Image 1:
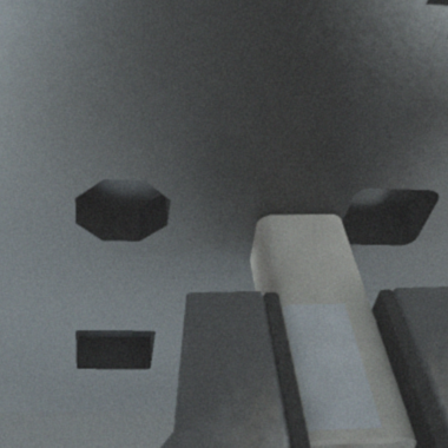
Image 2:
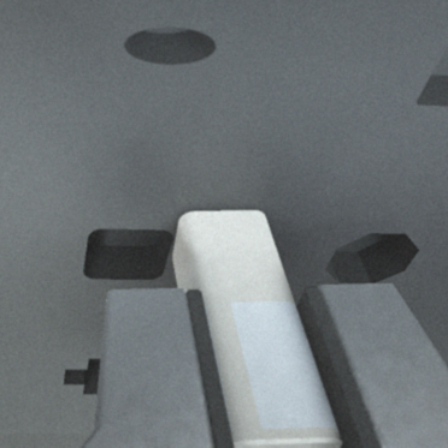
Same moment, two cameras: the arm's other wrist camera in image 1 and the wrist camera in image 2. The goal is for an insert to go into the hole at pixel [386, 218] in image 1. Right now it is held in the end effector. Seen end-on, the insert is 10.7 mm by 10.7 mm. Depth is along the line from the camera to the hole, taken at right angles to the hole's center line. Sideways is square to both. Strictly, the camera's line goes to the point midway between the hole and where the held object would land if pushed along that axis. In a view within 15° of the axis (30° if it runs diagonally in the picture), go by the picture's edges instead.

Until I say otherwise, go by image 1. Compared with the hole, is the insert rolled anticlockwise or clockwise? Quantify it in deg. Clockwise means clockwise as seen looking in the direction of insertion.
4° anticlockwise
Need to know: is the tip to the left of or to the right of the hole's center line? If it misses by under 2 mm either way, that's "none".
left
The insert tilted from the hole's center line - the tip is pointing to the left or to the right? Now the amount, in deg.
0°
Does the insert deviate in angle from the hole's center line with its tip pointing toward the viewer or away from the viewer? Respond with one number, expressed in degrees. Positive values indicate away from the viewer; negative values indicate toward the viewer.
0
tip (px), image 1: (293, 240)
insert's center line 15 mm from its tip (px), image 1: (322, 351)
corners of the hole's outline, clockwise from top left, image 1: (356, 187), (443, 190), (412, 245), (333, 244)
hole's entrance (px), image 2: (127, 255)
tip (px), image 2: (217, 236)
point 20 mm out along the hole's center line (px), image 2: (144, 416)
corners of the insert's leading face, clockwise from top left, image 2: (180, 209), (267, 208), (250, 260), (170, 262)
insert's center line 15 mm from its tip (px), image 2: (245, 350)
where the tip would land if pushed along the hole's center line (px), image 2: (216, 235)
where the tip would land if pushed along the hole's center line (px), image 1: (293, 239)
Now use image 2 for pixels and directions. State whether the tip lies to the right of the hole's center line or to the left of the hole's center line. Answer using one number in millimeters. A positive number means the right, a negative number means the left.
12
